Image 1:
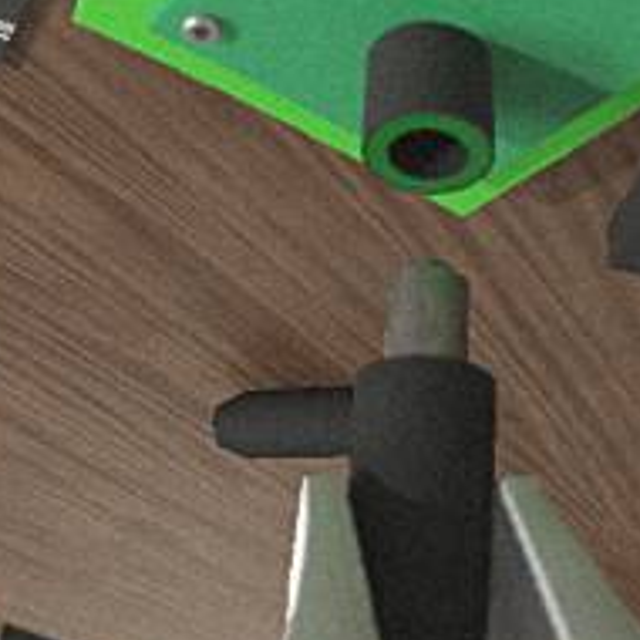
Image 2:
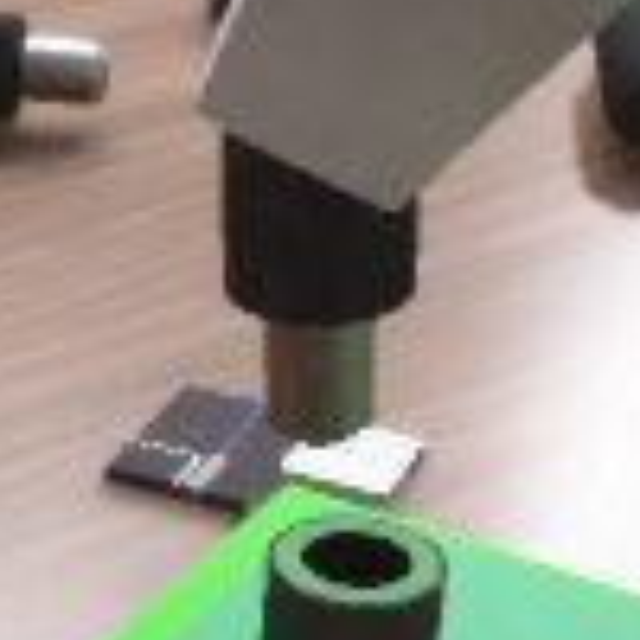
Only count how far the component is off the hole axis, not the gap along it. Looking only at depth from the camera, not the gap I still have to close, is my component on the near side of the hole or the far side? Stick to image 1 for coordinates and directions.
It's on the far side.
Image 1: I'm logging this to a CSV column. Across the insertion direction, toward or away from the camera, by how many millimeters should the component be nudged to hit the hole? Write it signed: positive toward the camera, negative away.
4.8
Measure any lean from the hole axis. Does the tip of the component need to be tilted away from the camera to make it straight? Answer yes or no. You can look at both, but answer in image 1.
yes
